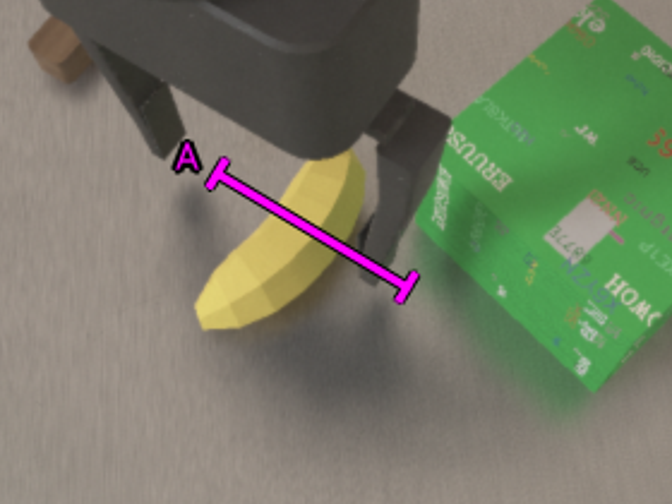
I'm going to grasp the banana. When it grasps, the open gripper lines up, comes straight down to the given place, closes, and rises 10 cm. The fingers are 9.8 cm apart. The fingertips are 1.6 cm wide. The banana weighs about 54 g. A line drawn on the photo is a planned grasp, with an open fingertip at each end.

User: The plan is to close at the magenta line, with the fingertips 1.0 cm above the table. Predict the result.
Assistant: It's held firmly, and lifts cleanly.
